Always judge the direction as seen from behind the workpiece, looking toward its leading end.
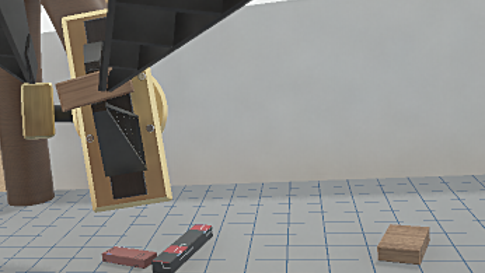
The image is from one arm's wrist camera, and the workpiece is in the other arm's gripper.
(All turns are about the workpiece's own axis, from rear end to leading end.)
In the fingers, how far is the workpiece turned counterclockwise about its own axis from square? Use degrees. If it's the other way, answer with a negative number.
-6.3
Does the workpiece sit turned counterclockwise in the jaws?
no
